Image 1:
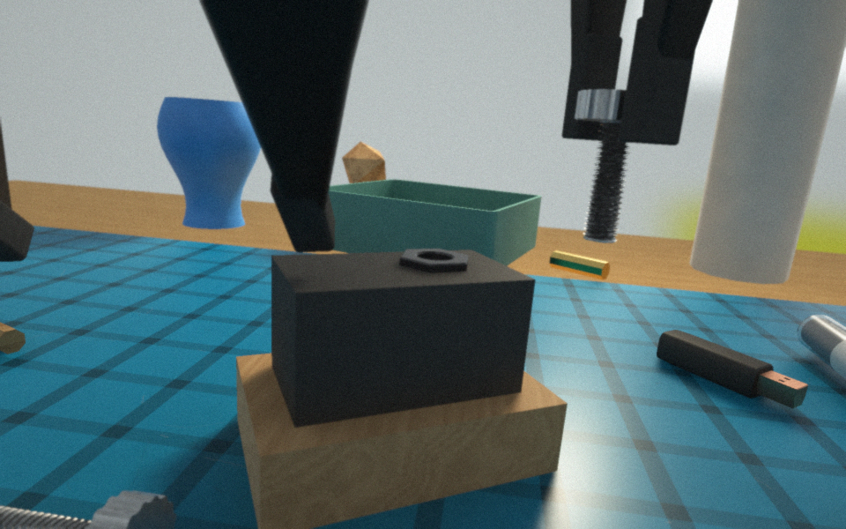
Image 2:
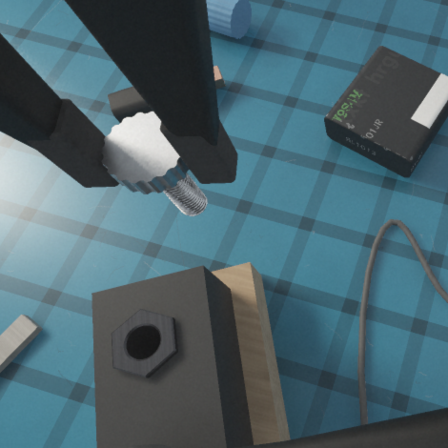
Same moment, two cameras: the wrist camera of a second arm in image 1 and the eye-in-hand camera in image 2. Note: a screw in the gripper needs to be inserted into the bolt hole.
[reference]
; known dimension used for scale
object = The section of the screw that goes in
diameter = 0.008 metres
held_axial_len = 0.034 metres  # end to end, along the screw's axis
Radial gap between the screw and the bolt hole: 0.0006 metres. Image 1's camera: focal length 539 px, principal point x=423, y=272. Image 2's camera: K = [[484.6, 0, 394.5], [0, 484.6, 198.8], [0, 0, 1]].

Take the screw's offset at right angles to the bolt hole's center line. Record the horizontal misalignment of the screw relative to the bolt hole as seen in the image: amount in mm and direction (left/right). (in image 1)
39.7 mm right

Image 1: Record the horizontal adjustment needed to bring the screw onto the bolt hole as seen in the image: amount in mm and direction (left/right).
39.7 mm left

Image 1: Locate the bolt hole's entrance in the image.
x=435, y=255

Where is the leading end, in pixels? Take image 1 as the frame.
x=599, y=239

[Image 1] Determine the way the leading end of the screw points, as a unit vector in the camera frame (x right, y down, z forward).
[-0.07, 0.96, 0.25]

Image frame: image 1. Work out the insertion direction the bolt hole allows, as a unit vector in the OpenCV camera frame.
[-0.07, 0.96, 0.25]

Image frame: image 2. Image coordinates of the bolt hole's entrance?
x=142, y=341

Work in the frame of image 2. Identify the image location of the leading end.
x=194, y=204

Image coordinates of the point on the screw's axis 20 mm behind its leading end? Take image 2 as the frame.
x=167, y=173

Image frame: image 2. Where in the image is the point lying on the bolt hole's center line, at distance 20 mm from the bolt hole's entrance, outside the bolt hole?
x=105, y=330

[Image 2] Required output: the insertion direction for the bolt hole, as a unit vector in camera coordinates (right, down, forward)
[-0.03, 0.41, 0.91]

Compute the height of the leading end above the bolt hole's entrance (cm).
0.78 cm

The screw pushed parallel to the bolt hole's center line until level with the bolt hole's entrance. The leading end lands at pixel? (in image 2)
x=203, y=214

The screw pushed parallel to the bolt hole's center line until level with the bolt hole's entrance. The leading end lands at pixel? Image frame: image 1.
x=594, y=271

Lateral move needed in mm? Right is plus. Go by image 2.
-10.4 mm
